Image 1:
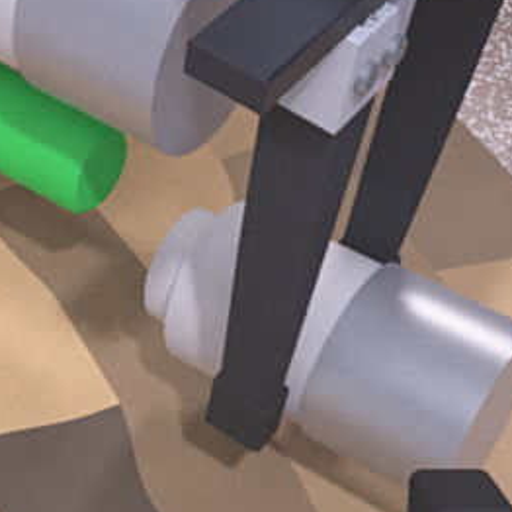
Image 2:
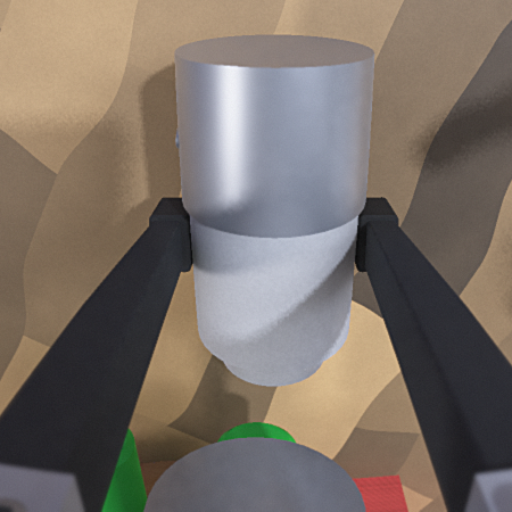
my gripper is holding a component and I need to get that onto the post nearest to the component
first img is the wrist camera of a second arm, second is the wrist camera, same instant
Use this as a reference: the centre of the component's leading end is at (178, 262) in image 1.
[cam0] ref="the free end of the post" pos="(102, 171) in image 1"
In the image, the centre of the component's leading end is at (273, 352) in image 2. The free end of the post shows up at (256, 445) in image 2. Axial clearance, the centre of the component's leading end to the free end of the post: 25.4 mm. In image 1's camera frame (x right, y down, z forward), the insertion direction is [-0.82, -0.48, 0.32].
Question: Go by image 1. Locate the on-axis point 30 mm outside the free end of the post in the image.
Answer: (209, 228)
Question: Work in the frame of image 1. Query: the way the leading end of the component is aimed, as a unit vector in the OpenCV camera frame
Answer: [-0.82, -0.45, 0.35]
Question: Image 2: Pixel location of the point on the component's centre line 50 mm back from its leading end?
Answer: (274, 178)
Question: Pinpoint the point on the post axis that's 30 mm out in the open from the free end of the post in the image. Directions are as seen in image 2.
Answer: (254, 362)
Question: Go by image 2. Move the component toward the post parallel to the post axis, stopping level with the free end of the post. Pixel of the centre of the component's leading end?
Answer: (273, 420)
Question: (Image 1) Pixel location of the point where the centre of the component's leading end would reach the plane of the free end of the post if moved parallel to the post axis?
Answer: (90, 214)
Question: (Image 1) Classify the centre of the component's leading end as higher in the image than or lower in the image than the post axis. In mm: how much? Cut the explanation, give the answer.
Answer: Lower, 10 mm
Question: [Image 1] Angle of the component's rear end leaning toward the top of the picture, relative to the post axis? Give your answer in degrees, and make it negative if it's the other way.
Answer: 1
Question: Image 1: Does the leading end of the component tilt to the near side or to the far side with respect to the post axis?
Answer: Far side
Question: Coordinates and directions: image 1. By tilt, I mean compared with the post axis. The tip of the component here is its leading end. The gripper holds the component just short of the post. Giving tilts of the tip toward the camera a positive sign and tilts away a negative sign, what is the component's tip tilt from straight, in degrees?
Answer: -2°
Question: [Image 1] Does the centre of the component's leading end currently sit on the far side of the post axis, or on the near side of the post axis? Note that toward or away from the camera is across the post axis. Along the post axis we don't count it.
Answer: Far side
